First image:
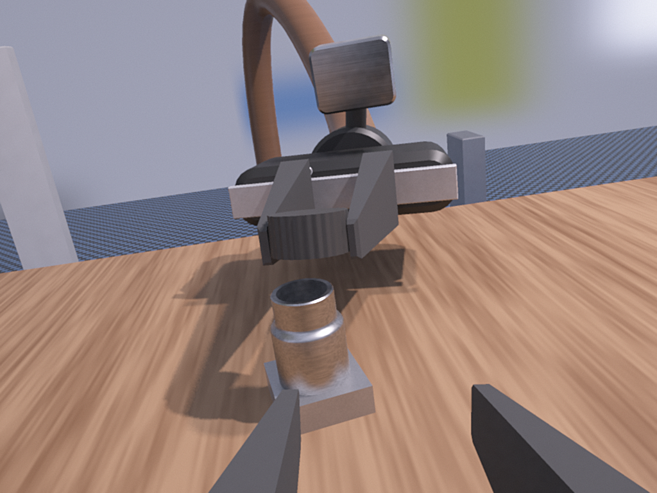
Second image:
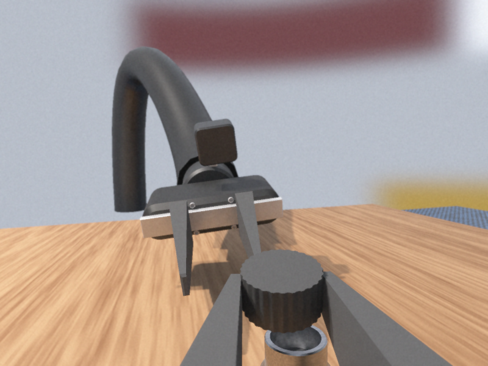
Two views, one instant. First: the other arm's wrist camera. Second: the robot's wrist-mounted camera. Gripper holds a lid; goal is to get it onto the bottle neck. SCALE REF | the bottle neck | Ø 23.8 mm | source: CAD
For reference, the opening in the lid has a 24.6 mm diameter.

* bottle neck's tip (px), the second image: (295, 336)
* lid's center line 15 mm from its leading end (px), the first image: (307, 212)

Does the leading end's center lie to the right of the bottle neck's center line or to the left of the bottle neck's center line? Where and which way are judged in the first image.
right

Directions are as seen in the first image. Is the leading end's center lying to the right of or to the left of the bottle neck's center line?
right
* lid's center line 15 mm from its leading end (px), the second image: (281, 269)

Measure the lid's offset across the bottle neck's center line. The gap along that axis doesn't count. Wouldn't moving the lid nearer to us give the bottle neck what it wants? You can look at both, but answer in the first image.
Yes

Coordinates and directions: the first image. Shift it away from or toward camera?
Toward
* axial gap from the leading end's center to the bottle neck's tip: 13.7 mm
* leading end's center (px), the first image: (311, 252)

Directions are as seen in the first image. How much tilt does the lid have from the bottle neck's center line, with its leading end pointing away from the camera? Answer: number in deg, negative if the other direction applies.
-11

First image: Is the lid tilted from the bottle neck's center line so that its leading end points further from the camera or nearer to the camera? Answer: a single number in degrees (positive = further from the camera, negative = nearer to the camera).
-11
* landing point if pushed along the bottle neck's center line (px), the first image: (316, 286)
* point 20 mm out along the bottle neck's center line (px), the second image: (294, 285)
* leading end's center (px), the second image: (281, 304)
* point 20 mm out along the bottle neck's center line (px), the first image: (293, 240)
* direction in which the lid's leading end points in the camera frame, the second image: [0.05, 0.96, 0.28]
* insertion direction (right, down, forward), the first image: [0.13, 0.94, 0.33]

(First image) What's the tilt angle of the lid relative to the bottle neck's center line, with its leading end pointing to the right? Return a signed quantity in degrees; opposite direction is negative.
-3

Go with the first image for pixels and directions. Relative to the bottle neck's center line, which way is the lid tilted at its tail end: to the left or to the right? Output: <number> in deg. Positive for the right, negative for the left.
3
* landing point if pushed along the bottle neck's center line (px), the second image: (282, 340)
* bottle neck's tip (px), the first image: (301, 290)
